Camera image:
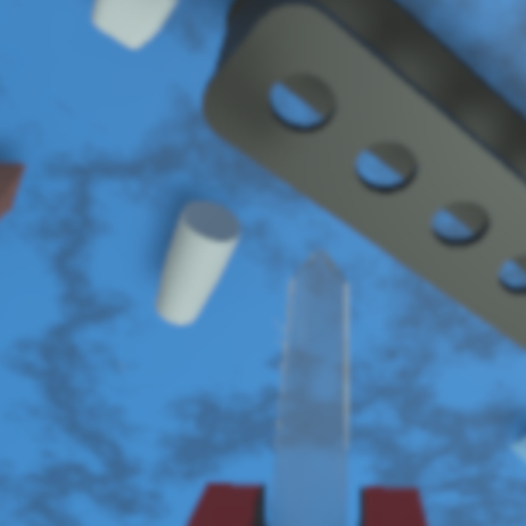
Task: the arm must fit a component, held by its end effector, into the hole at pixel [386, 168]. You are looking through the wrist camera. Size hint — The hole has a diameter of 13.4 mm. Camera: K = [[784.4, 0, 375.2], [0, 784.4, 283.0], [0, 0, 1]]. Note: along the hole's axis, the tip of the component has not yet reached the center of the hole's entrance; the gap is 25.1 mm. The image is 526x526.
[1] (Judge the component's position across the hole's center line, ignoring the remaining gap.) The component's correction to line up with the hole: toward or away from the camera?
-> Toward

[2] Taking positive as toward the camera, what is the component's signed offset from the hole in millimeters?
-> -3.1 mm

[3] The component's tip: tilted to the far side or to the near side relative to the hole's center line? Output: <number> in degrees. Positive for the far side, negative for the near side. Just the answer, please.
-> 0

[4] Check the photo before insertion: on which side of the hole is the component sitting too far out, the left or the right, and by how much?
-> The left, 13.6 mm

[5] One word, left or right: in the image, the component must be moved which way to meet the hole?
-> right

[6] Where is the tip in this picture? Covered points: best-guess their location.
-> [320, 254]

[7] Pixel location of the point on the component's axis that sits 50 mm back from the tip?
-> [310, 475]

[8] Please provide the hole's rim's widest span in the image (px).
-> 63 px

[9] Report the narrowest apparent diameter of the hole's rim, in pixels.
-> 53 px

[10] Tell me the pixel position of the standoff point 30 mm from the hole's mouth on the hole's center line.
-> [392, 257]

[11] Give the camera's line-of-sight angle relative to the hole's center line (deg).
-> 33 deg

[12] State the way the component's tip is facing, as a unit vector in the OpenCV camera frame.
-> [-0.02, -0.66, 0.75]

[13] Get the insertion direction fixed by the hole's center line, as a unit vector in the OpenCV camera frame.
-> [-0.03, -0.66, 0.75]

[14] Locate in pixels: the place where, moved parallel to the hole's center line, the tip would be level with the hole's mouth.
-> [323, 180]
